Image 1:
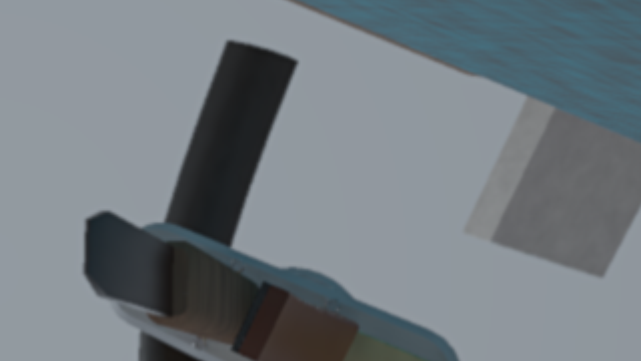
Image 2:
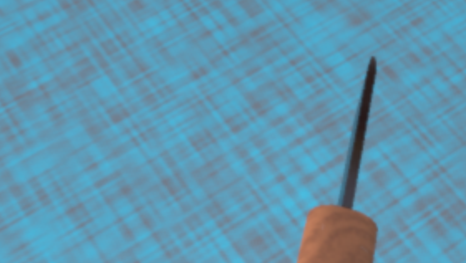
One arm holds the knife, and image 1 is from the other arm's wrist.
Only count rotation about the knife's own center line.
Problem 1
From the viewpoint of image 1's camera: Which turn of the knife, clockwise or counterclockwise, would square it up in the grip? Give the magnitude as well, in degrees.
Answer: clockwise, 25°

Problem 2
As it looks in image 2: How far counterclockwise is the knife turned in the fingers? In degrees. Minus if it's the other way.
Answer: -25

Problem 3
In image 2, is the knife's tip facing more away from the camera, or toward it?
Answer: away

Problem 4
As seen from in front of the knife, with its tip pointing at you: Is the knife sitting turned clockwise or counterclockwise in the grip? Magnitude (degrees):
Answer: counterclockwise, 25°

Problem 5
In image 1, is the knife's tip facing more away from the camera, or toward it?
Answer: toward
